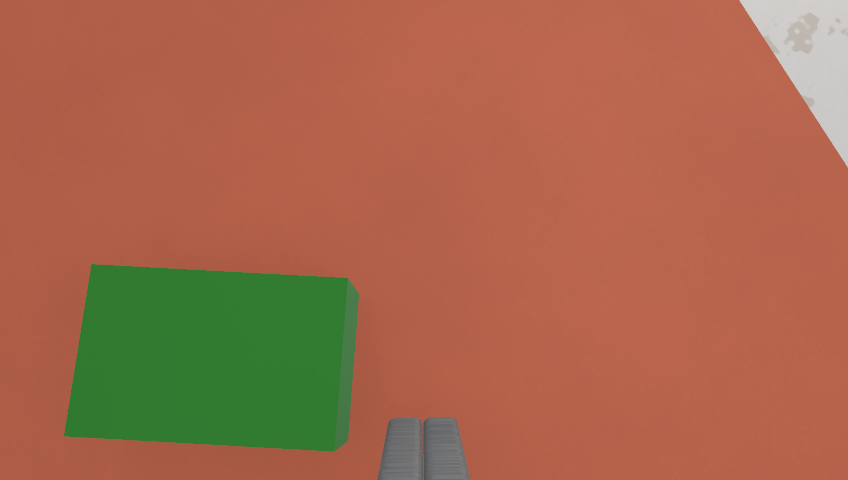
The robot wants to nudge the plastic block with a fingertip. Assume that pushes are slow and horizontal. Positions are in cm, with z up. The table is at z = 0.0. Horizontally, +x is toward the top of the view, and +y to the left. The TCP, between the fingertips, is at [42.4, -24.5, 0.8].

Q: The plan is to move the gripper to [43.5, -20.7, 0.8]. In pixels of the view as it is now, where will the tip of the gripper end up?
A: [238, 399]

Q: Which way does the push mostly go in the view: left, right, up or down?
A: left

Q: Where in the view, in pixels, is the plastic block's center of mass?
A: [227, 357]

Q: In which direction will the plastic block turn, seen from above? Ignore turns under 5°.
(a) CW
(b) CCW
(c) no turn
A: a
